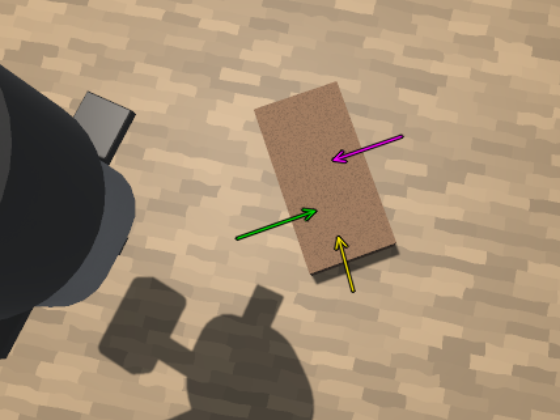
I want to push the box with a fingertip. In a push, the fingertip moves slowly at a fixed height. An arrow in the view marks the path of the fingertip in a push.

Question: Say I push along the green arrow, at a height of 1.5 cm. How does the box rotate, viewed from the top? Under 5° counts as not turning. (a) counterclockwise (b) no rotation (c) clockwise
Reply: a
